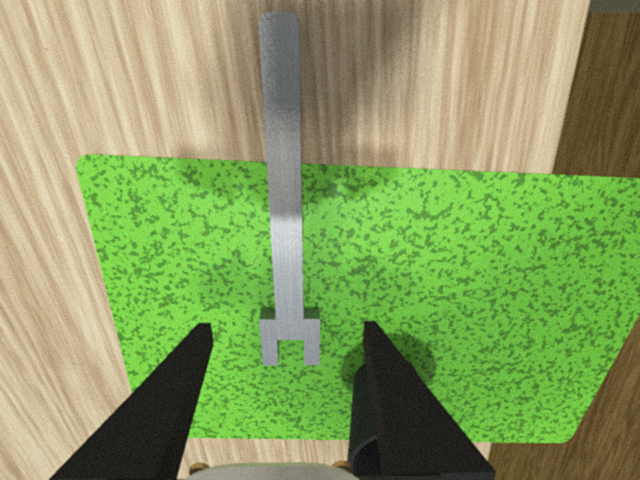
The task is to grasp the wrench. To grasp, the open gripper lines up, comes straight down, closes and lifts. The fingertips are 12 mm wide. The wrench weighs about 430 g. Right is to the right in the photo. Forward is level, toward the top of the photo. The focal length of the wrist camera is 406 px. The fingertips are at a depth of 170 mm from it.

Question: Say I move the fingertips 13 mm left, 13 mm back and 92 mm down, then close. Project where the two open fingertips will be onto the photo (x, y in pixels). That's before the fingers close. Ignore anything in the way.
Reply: (224, 249) and (324, 248)

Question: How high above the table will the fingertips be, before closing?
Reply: 8 mm

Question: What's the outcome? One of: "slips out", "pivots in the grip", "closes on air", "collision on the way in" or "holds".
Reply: holds
